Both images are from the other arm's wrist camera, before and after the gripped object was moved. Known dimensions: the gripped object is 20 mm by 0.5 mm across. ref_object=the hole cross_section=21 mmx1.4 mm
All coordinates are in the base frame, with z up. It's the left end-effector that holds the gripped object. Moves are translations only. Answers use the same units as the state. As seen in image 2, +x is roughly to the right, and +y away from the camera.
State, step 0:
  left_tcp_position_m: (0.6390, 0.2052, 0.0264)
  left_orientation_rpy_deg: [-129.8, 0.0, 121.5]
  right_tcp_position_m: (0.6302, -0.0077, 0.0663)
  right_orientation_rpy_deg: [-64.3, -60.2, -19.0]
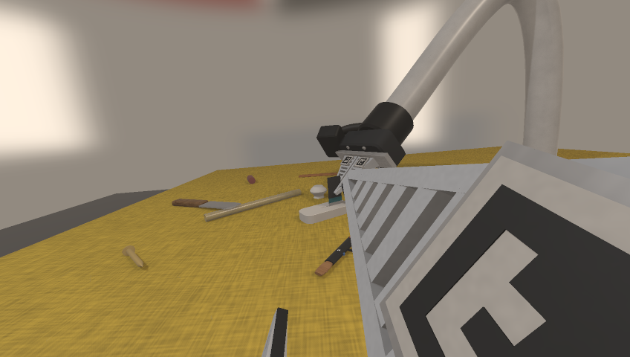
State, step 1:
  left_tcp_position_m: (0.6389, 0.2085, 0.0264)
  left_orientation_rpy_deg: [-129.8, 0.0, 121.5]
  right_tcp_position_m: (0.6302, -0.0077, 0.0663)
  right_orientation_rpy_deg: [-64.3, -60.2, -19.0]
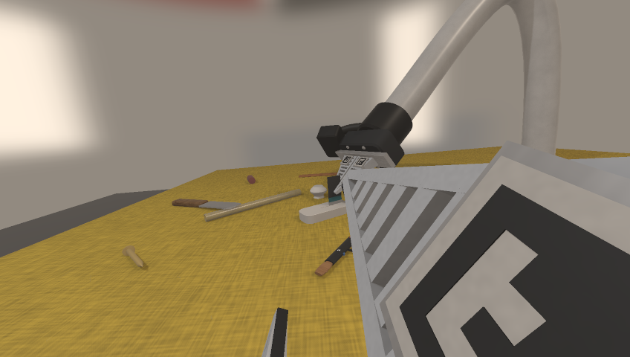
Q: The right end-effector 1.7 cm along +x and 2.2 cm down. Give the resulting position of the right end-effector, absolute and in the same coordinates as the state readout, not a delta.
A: (0.6472, -0.0077, 0.0443)
